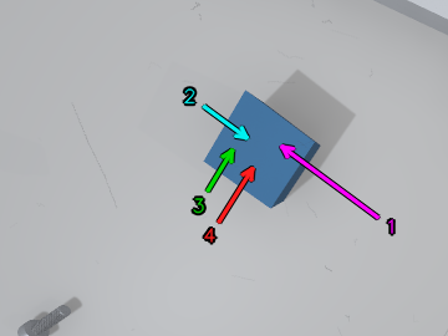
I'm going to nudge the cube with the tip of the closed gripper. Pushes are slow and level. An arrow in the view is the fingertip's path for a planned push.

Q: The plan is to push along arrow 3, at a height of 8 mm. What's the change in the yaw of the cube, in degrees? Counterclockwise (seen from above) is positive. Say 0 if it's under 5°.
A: -26

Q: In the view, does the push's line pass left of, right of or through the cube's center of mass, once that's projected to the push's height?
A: Left of it

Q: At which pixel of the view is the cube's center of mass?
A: (267, 152)

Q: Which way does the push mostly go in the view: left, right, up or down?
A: up

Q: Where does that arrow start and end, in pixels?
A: From (208, 190) to (232, 150)
